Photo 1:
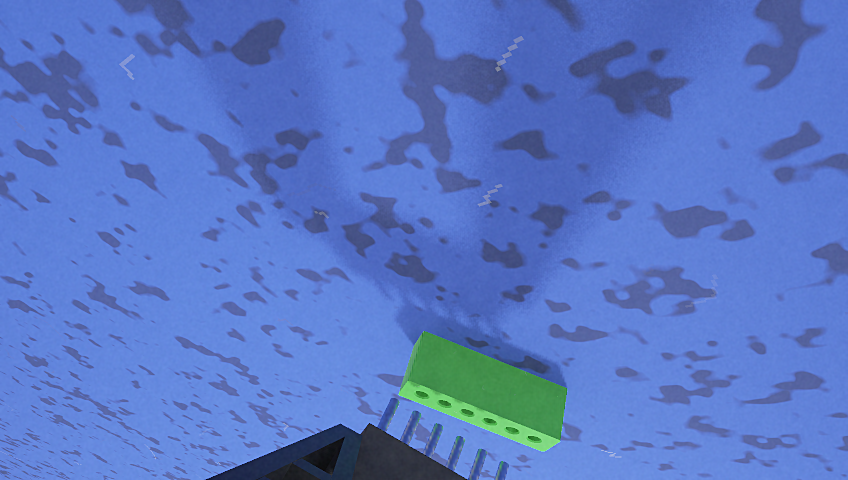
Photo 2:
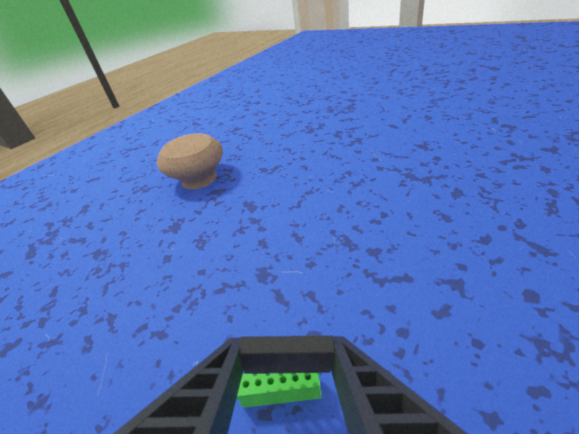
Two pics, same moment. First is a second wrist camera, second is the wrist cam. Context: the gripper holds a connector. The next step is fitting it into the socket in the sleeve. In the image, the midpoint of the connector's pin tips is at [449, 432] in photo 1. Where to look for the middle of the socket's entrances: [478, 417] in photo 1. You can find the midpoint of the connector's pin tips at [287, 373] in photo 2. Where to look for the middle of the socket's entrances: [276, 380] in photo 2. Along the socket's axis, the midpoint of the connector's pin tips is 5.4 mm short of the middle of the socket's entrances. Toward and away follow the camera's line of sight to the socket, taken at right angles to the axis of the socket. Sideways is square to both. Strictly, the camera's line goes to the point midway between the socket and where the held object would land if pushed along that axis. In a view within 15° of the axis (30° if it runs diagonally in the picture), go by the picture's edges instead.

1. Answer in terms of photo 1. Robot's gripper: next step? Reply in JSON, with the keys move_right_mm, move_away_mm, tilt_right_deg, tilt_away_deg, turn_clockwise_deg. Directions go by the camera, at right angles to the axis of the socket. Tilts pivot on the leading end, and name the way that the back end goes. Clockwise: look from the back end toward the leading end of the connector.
{"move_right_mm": 4.8, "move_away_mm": 1.5, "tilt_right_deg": 6, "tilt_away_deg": 7, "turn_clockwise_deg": -3}
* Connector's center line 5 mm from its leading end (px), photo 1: [441, 454]
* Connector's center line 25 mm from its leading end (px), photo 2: [287, 346]
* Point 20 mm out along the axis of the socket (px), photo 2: [267, 356]
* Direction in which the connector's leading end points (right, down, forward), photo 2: [0.00, 0.71, 0.70]
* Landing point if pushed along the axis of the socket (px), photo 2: [289, 379]
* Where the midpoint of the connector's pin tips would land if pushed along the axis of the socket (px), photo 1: [456, 408]
